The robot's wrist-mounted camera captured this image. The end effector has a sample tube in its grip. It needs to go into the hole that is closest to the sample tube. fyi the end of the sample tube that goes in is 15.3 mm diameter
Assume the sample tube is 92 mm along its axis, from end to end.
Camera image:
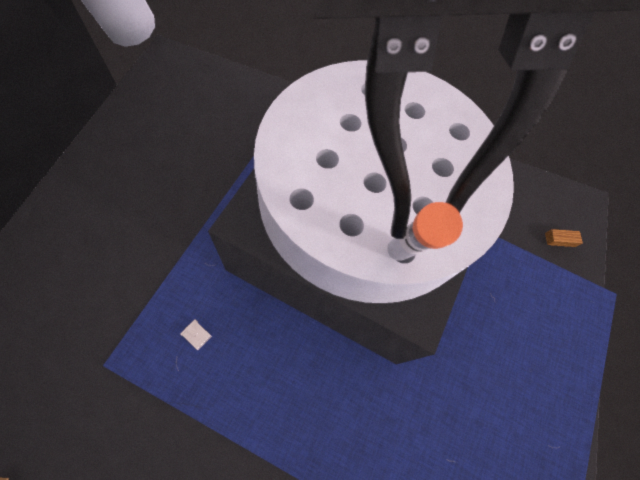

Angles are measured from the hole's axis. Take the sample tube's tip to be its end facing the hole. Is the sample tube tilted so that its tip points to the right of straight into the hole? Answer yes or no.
yes

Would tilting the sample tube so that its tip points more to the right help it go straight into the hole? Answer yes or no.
no

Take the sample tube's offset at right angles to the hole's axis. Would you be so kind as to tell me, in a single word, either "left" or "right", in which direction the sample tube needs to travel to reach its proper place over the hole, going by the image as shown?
right

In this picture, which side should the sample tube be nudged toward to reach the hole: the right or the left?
It should be nudged toward the right.

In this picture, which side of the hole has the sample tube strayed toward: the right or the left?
It has strayed toward the left.

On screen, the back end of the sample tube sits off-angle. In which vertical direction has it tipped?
Down
